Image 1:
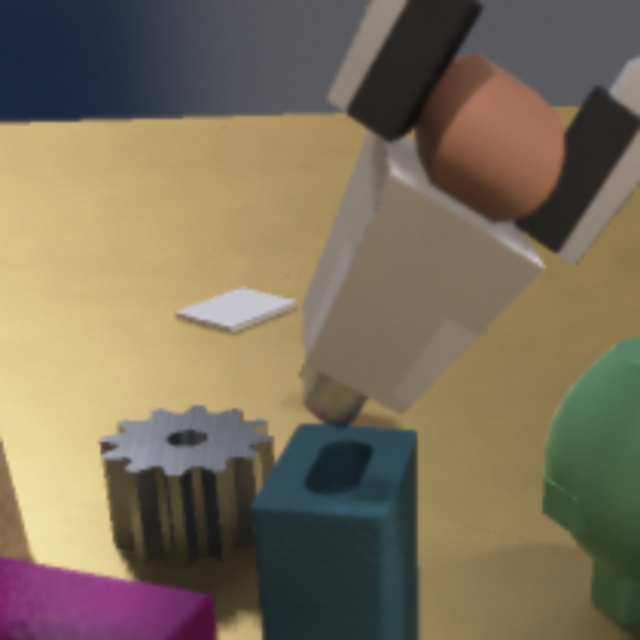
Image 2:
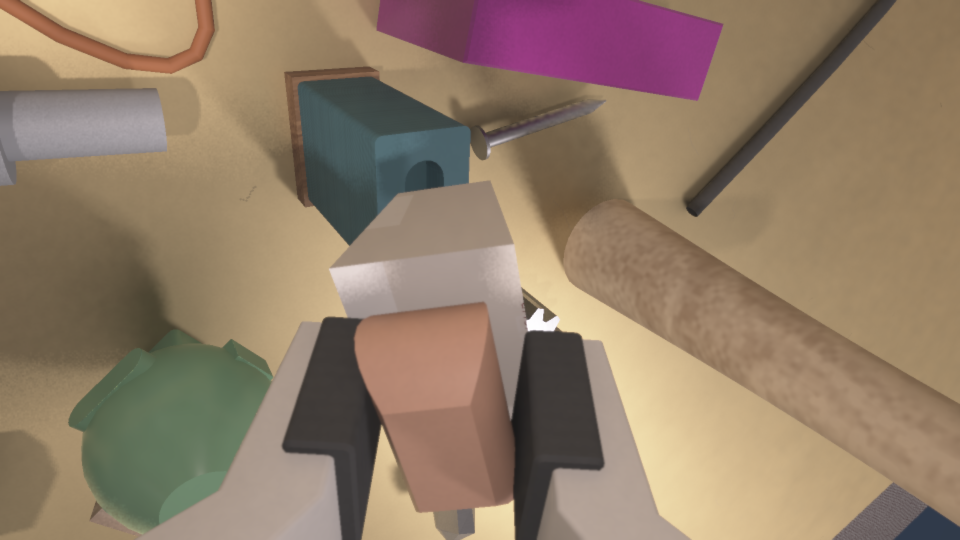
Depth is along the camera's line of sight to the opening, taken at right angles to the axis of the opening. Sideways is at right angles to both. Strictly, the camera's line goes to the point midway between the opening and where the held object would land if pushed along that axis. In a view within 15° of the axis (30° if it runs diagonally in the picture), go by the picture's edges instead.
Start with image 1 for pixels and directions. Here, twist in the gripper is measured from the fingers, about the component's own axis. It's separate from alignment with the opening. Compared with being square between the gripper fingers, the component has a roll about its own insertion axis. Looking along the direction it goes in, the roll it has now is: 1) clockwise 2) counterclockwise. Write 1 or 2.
2
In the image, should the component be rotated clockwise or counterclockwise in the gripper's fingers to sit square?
clockwise
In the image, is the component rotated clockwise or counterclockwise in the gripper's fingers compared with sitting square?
counterclockwise
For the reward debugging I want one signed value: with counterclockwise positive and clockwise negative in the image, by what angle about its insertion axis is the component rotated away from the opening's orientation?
14°
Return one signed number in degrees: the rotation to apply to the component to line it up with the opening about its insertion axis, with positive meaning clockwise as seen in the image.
14
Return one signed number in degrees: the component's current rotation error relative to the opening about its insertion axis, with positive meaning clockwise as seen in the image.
-14
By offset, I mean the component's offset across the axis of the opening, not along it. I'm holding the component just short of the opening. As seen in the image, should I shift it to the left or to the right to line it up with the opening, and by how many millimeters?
To the right, 1.9 mm
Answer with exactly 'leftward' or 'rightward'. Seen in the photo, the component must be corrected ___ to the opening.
rightward
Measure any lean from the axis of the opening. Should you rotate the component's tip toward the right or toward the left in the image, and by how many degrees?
Toward the right, 32°
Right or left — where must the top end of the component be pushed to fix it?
It must be pushed to the left.
